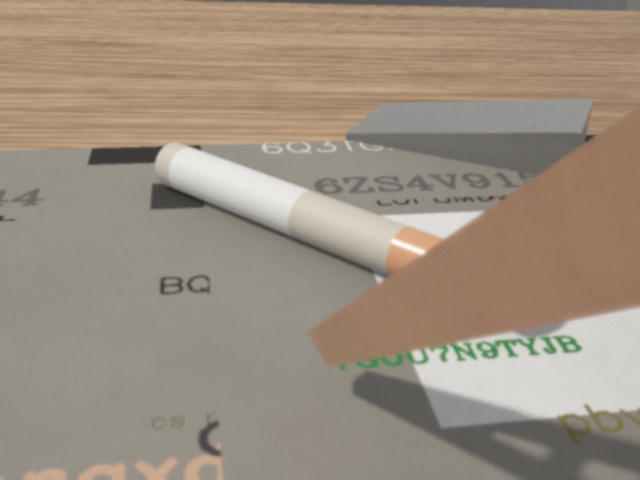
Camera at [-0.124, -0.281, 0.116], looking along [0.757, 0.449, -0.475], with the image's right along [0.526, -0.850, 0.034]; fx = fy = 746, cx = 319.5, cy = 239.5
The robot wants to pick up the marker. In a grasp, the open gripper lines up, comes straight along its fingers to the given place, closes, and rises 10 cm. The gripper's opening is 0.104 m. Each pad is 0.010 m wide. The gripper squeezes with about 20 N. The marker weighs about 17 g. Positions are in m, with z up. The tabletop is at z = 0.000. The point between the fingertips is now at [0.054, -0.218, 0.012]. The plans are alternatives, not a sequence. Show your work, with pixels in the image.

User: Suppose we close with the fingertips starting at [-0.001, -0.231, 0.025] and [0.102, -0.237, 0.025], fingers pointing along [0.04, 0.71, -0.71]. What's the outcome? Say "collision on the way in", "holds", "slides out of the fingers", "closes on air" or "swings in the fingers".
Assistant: Open fingertips: [411, 328] and [572, 176]
Their height above the table: 0.025 m
Way in: clear.
Between the pads: nothing. They close 0.008 m short of it.
Answer: closes on air

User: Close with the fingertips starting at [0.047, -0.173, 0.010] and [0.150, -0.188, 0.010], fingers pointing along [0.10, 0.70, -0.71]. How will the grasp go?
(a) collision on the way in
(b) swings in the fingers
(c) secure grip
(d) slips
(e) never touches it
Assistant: Open fingertips: [303, 231] and [473, 144]
Their height above the table: 0.010 m
Way in: a finger hits the solid steel wedge at [499, 132].
Answer: a
